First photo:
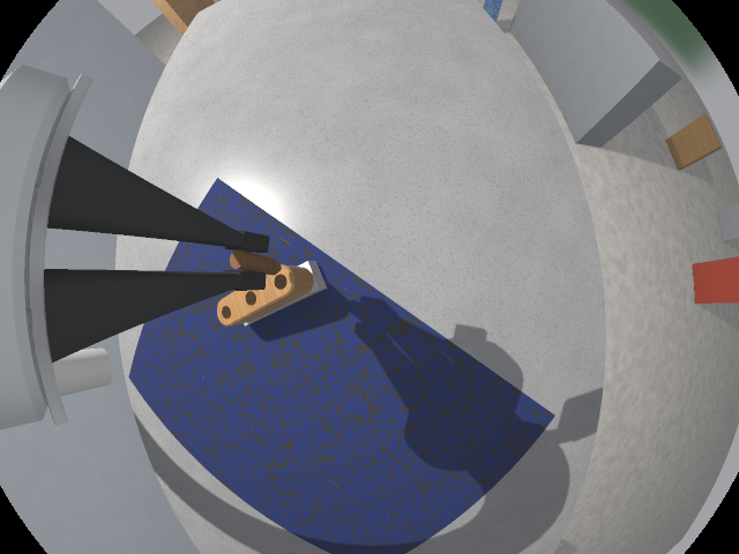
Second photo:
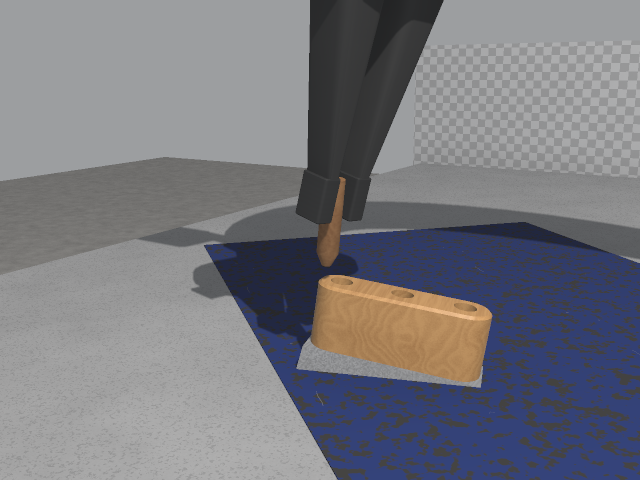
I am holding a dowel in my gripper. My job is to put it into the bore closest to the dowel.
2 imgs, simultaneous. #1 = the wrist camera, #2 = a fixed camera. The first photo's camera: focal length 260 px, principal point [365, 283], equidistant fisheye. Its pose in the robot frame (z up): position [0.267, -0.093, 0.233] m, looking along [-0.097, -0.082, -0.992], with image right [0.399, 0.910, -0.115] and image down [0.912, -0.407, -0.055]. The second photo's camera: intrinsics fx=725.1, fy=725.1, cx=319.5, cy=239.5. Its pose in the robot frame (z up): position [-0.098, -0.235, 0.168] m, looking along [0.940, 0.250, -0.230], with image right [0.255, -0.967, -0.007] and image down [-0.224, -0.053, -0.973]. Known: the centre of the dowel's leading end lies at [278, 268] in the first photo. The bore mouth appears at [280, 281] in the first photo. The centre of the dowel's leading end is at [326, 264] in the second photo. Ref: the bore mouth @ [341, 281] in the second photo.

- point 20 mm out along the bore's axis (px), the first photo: [263, 281]
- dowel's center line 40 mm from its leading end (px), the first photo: [238, 259]
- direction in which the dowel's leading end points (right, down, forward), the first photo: [0.24, 0.07, 0.97]
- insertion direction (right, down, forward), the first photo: [0.24, 0.00, 0.97]
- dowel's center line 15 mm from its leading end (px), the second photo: [329, 234]
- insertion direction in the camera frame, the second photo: [-0.13, 0.96, 0.26]
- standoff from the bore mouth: 8.5 mm
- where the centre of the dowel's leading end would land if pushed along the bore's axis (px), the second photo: [324, 281]
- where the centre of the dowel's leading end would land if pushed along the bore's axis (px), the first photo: [285, 268]

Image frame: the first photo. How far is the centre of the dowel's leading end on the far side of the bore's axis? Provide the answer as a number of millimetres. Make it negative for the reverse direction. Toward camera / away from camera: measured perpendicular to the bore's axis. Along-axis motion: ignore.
-3.5

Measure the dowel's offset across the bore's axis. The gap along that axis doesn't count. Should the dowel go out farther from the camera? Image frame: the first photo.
Yes

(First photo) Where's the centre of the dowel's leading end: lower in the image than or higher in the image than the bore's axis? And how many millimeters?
higher, 9.0 mm

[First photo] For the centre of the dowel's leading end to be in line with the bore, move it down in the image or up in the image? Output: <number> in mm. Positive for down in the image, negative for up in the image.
9.0

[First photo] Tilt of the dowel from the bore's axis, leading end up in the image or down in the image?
down
